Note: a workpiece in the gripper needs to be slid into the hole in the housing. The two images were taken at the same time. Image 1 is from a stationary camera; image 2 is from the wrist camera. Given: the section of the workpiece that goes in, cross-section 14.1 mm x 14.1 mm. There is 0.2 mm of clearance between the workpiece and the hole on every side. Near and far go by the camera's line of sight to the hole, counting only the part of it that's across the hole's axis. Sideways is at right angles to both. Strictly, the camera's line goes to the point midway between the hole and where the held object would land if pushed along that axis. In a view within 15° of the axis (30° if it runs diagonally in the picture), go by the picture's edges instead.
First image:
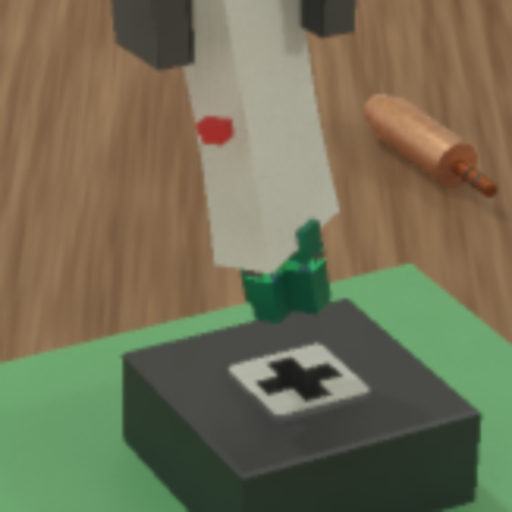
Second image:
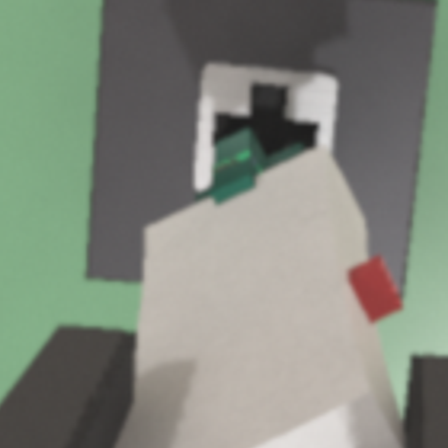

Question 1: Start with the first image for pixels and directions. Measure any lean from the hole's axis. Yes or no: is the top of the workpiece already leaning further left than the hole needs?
yes
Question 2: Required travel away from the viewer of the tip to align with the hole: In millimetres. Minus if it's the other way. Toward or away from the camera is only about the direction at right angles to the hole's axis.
-1.3
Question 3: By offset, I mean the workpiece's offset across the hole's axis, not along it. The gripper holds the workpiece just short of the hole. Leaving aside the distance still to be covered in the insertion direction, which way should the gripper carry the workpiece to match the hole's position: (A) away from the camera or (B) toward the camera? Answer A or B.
B
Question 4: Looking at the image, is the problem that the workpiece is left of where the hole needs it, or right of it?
It's left of it.
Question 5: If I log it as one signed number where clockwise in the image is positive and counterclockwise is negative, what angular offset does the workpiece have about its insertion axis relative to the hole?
-30.3°
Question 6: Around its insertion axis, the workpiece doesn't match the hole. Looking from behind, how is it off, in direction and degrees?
Counter-clockwise by 30.3°
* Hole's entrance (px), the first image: (298, 378)
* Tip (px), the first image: (288, 302)
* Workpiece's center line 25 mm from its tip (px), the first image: (265, 168)
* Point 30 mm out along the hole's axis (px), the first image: (302, 219)
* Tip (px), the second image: (257, 181)
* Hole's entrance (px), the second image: (265, 134)
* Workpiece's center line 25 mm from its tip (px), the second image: (258, 278)
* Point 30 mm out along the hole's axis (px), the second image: (228, 209)
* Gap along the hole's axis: 13.9 mm
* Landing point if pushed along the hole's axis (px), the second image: (272, 150)
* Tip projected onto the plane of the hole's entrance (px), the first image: (287, 374)
